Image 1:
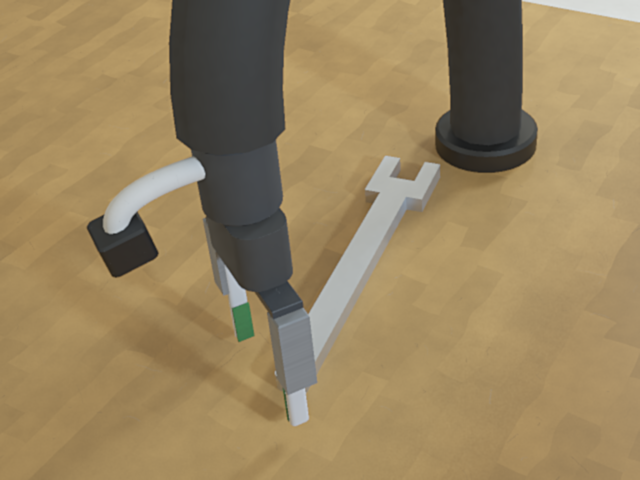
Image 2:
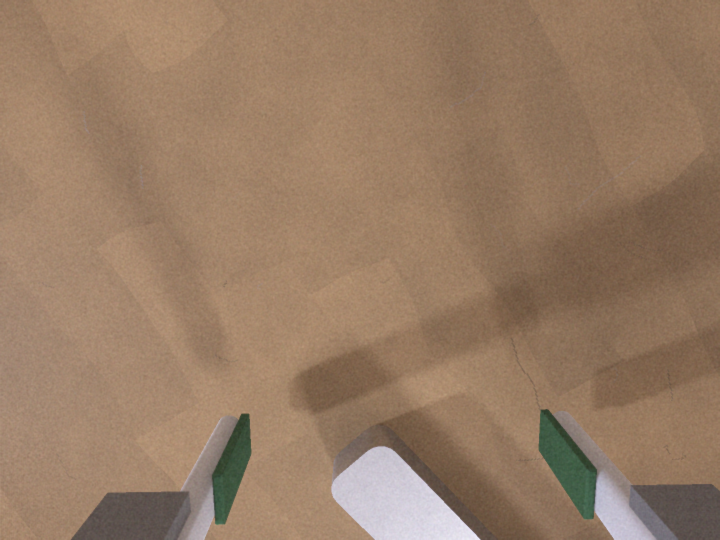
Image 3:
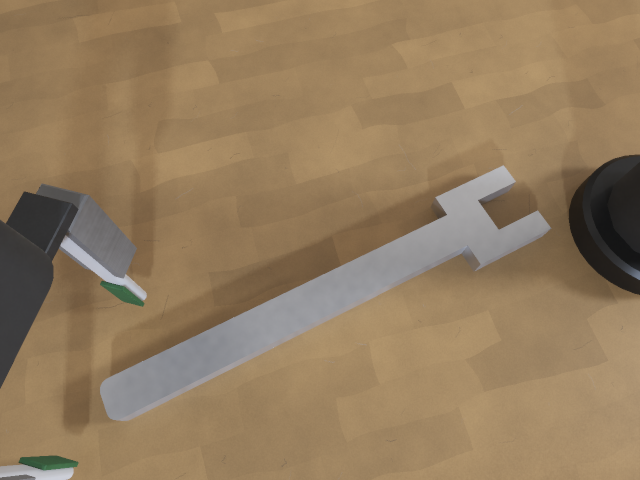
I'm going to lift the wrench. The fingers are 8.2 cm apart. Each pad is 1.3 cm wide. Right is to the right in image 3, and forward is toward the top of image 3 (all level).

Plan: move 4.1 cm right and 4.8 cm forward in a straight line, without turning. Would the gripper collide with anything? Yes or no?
Yes
